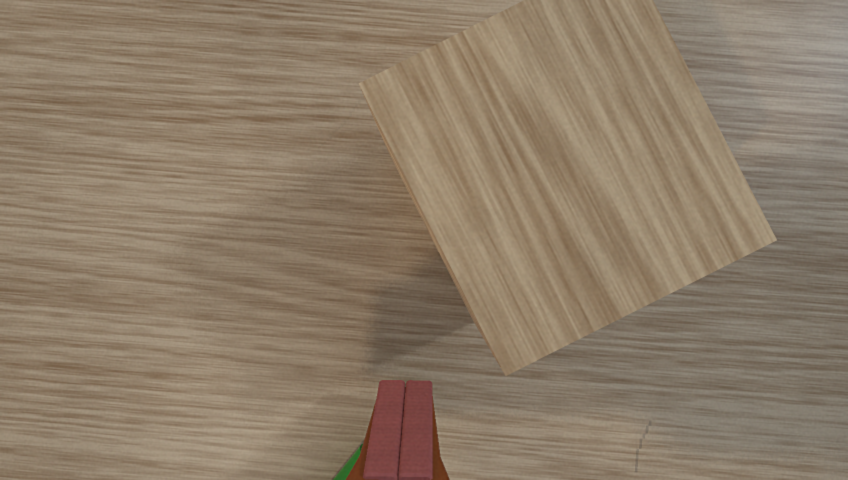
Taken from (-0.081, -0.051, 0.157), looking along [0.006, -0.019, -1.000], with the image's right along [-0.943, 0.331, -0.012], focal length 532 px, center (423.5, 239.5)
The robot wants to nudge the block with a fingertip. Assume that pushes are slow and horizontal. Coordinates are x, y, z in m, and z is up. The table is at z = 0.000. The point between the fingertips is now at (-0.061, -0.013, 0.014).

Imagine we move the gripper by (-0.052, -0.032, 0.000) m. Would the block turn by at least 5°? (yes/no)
yes

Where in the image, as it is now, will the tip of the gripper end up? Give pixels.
(550, 231)

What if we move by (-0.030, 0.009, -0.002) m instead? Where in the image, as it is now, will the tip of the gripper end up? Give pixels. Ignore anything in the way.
(522, 399)

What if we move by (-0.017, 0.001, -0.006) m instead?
(464, 383)
